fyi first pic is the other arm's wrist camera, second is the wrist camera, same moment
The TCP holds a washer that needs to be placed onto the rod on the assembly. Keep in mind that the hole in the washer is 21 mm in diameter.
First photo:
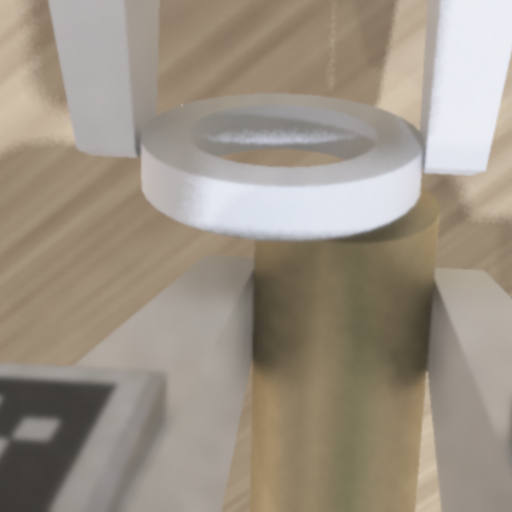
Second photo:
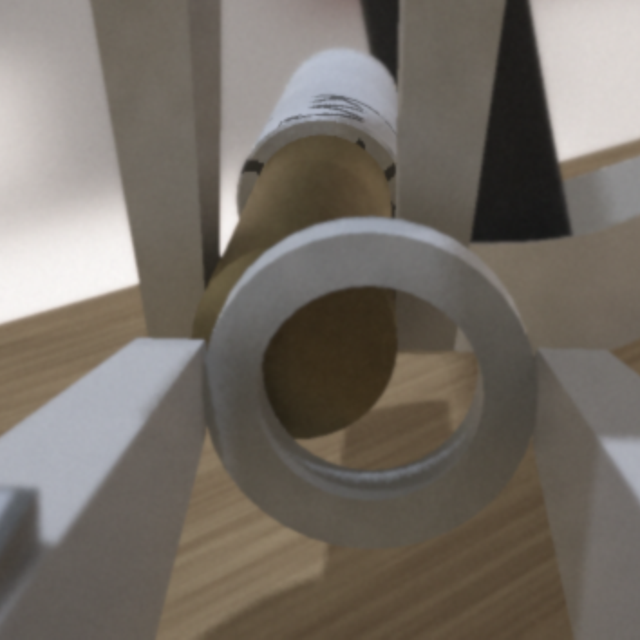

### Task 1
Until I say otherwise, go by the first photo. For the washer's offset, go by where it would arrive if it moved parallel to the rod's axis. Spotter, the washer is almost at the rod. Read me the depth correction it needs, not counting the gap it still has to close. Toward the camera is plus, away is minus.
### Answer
+2 mm
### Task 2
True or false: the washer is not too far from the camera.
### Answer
False
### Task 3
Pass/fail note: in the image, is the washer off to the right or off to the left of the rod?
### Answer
Off to the left
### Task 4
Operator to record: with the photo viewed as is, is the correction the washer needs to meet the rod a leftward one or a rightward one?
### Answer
Rightward
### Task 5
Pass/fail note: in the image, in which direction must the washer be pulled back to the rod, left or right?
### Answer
Right
